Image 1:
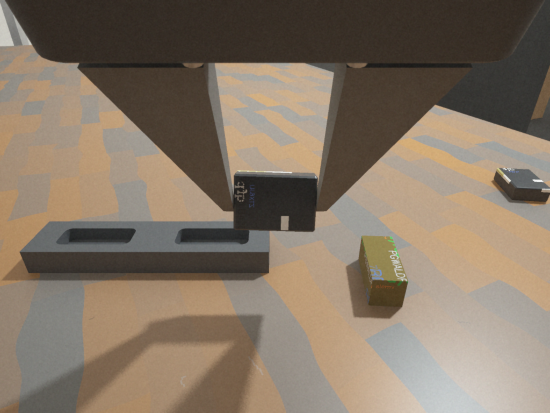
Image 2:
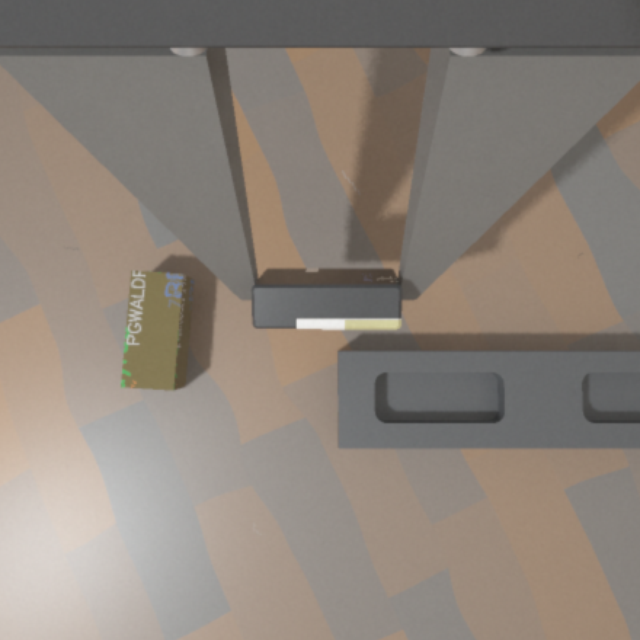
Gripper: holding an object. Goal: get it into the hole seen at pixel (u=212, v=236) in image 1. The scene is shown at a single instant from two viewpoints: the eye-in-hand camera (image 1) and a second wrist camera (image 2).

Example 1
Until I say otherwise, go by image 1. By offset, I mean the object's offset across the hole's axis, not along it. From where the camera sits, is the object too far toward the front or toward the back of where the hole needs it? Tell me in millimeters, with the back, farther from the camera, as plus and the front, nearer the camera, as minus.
-32 mm
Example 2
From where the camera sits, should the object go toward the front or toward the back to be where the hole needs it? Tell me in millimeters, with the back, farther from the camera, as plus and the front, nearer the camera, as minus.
+32 mm
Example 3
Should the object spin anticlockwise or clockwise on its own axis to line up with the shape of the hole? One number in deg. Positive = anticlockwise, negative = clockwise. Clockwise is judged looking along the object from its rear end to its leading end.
0.0
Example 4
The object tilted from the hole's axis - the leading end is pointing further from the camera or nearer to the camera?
nearer
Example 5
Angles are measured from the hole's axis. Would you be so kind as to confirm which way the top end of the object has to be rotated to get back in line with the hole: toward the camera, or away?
Toward
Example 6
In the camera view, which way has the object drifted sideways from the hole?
To the right
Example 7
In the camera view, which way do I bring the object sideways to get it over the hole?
To the left
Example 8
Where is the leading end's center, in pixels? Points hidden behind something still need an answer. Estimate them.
(274, 227)
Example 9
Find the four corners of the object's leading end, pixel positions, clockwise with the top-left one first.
(237, 223), (311, 226), (313, 232), (235, 229)
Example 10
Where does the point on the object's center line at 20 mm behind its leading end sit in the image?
(275, 178)
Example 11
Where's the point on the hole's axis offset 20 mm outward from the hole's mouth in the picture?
(209, 201)
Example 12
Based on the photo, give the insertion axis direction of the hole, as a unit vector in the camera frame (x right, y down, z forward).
[0.00, 0.87, 0.50]
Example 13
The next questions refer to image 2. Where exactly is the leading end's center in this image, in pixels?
(329, 287)
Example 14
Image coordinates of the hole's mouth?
(439, 397)
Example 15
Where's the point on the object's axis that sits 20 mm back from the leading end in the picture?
(326, 305)
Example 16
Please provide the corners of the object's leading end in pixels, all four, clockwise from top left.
(267, 270), (392, 270), (391, 304), (268, 304)
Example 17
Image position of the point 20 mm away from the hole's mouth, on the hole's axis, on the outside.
(453, 404)
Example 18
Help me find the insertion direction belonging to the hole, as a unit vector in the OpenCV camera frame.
[0.00, 0.09, 1.00]
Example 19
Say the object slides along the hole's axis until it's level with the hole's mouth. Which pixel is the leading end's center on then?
(329, 295)
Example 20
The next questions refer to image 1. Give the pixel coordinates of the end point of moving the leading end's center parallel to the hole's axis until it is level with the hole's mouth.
(274, 273)
